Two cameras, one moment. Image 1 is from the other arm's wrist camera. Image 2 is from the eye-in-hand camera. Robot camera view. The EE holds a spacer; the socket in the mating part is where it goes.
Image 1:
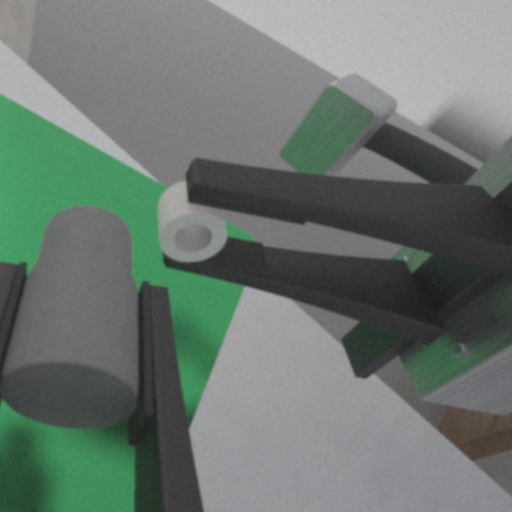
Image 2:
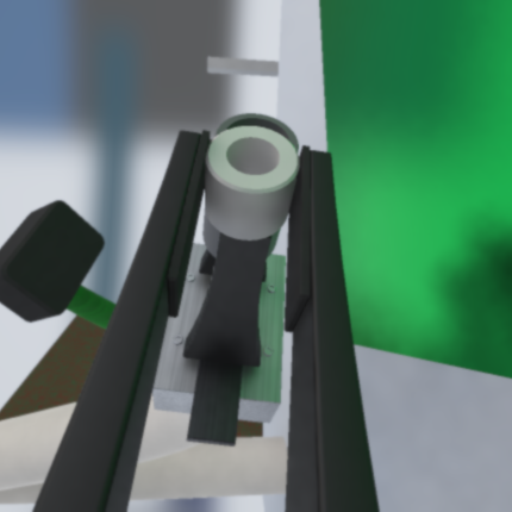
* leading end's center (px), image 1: [192, 238]
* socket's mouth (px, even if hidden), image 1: [87, 241]
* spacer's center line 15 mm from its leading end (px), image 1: [188, 210]
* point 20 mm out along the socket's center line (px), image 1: [92, 204]
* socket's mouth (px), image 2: [257, 139]
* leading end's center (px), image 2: [247, 204]
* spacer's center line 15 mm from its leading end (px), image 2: [252, 164]
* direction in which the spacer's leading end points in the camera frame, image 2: [-0.10, 0.71, 0.70]
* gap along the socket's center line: 8 mm
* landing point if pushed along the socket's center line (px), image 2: [243, 223]
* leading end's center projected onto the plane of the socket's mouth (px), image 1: [195, 256]

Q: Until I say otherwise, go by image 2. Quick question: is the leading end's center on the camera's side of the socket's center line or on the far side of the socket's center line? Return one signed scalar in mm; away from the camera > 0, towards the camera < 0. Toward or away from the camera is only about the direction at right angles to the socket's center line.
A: -34

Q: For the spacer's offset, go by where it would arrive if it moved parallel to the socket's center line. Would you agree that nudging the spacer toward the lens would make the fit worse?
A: Yes
